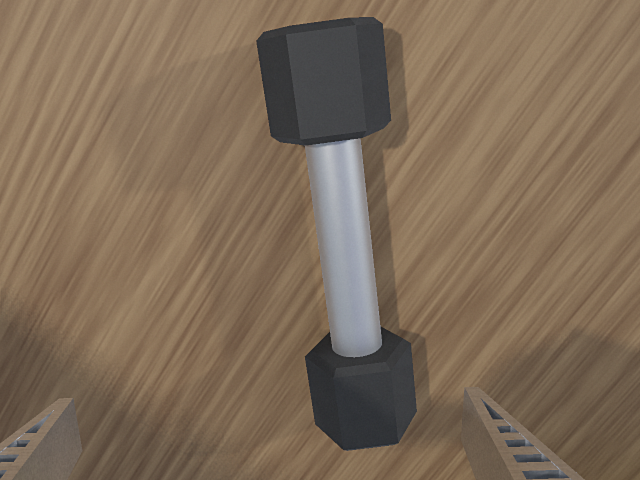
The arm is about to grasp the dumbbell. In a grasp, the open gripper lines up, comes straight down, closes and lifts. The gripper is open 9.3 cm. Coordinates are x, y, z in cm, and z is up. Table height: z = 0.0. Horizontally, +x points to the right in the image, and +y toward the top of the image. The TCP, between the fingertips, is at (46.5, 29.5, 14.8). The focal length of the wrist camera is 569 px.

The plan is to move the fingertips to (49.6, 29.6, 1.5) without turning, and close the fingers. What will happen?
It's held firmly, and lifts cleanly.

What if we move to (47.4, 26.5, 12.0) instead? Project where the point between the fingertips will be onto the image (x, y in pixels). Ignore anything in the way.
(305, 446)

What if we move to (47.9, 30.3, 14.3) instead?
(328, 378)
